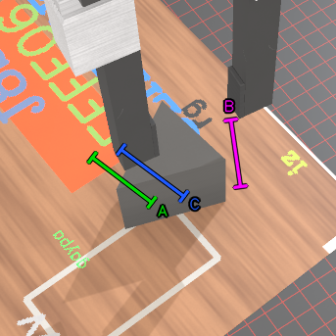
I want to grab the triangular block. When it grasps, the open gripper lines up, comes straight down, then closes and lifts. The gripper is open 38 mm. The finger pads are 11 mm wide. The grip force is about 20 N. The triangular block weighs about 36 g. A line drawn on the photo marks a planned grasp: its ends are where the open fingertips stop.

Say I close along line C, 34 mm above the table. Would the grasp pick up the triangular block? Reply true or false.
true
